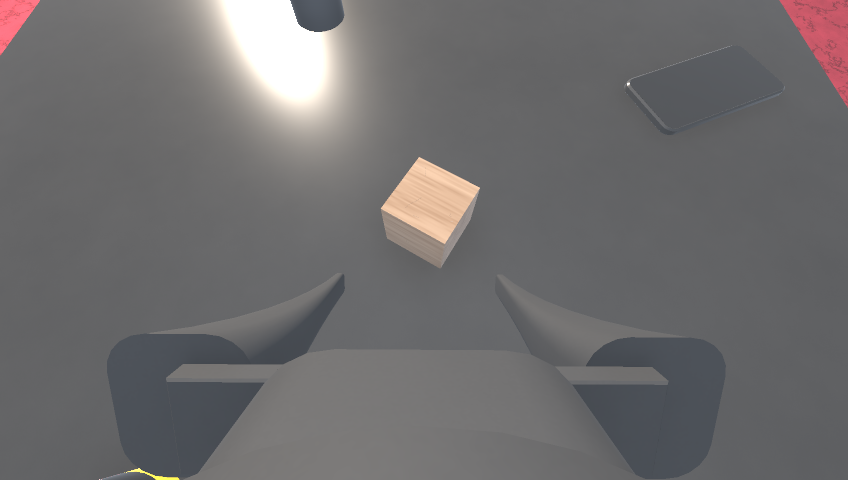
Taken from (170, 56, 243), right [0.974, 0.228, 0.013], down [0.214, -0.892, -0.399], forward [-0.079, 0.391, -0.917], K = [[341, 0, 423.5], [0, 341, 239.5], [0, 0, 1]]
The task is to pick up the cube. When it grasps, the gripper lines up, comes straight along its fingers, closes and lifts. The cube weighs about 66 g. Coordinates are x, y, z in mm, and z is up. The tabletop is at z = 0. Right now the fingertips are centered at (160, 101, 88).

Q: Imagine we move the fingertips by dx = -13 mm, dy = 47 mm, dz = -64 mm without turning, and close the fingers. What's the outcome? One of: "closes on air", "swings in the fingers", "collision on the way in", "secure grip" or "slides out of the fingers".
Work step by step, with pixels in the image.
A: Open fingertips: (366, 240) and (467, 241)
Their height above the table: 23 mm
Way in: clear.
The fingers overlap it by 27 mm from their tips.
They meet a corner or a slope.
That's too steep for friction to hold.
Answer: slides out of the fingers

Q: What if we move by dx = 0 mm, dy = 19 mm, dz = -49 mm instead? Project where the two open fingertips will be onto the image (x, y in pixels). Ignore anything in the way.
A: (370, 276) and (483, 277)

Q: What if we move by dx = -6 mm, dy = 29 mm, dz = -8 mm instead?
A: (354, 231) and (488, 232)

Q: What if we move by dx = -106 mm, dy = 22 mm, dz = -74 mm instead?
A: (234, 249) and (333, 250)

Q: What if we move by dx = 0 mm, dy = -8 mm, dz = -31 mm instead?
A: (351, 312) and (481, 313)

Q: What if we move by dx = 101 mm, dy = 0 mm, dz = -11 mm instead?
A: (552, 336) and (699, 337)

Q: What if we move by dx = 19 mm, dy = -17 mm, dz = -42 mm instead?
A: (382, 340) and (508, 341)

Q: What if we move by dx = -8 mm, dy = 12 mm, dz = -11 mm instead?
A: (341, 261) and (479, 263)

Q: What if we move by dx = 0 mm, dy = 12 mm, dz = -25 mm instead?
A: (360, 275) and (488, 276)
